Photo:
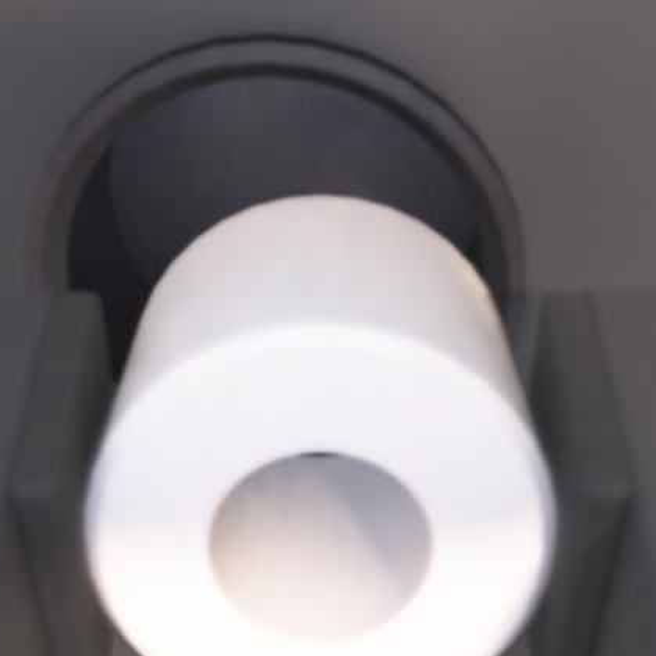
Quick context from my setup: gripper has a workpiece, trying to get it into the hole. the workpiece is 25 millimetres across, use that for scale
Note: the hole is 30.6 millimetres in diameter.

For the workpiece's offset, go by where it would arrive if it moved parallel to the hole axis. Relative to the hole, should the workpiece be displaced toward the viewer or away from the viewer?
Toward the viewer
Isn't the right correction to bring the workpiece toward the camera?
Yes
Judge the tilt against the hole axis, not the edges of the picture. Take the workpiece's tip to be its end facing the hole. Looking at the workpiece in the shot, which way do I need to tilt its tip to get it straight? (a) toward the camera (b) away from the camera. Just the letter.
a
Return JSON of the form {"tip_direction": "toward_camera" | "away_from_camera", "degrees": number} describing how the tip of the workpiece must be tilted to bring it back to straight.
{"tip_direction": "toward_camera", "degrees": 7}
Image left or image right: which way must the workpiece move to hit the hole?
Image left
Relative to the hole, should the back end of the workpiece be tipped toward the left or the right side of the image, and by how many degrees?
Toward the left side, 3 degrees
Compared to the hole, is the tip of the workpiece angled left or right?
Left.
